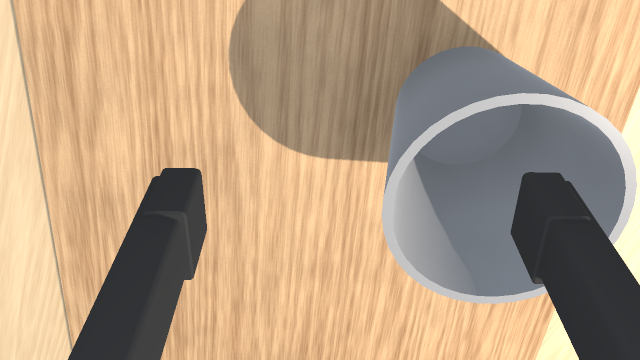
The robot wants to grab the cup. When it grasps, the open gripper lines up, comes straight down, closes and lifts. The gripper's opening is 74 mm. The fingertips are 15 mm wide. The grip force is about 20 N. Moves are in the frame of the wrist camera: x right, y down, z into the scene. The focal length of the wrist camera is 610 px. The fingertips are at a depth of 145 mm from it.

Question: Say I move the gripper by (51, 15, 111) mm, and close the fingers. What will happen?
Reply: It slips out as the fingers close.

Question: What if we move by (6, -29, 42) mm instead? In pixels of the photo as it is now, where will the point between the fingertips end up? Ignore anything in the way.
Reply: (371, 104)

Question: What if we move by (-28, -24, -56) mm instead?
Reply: (194, 53)

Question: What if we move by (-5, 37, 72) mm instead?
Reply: (332, 299)

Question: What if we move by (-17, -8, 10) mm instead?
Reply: (291, 169)
